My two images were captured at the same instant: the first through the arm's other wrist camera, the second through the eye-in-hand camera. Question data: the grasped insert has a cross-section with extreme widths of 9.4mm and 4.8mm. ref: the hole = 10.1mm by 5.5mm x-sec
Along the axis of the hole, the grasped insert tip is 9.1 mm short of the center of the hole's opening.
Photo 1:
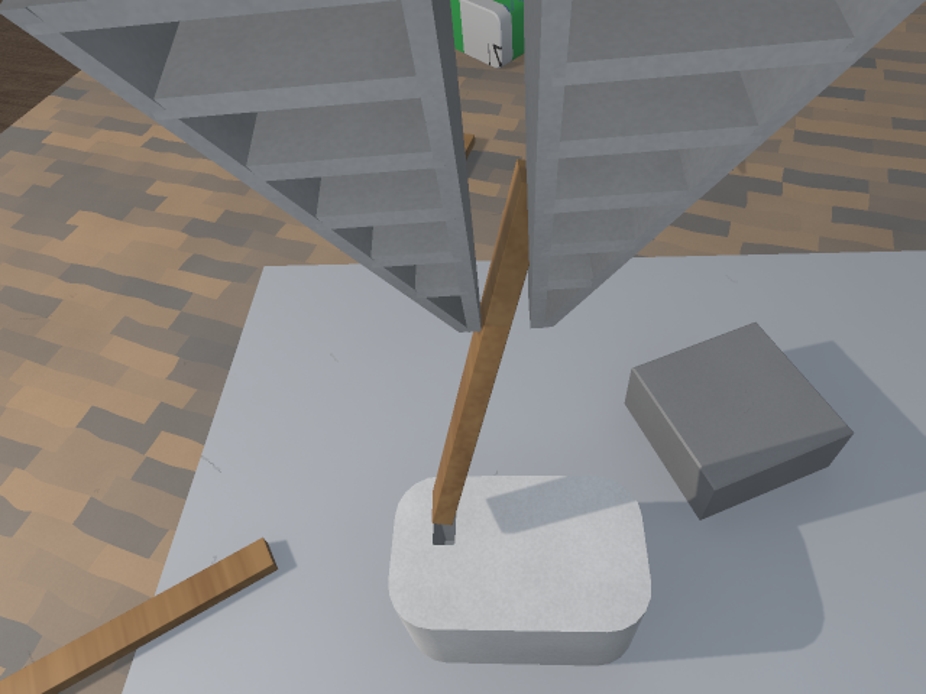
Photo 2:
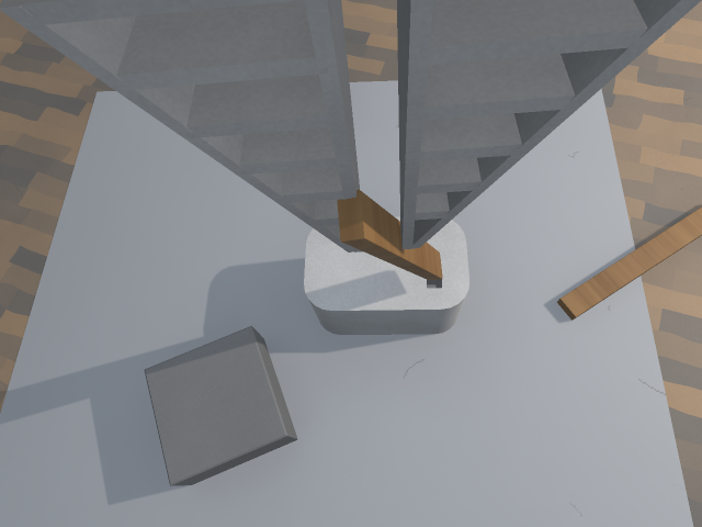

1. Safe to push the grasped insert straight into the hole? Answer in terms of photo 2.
Not yet. Tilt the grasped insert's top 12° right and 19° away from the camera, pivoting on its bottom. Turn it 2° clockwise, as seen from its top. Move the grasped insert 0.0005 m away from the camera. Then guide it straight in.
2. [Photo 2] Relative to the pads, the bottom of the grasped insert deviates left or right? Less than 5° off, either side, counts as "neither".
right
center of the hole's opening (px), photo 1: (444, 524)
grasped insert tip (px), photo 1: (442, 507)
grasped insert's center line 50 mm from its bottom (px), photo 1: (488, 340)
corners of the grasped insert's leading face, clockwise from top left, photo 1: (432, 490), (452, 493), (452, 525), (431, 523)
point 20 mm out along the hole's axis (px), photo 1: (434, 489)
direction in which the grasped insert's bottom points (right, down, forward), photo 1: [-0.19, 0.78, 0.60]
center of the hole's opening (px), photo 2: (433, 275)
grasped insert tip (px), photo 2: (434, 266)
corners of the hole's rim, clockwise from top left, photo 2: (425, 262), (440, 262), (442, 288), (426, 288)
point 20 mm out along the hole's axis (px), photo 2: (438, 252)
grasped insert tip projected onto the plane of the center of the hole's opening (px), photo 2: (432, 276)
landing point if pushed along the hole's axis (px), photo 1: (446, 523)
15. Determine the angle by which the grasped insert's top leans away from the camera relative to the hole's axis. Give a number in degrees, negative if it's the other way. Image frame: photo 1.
10
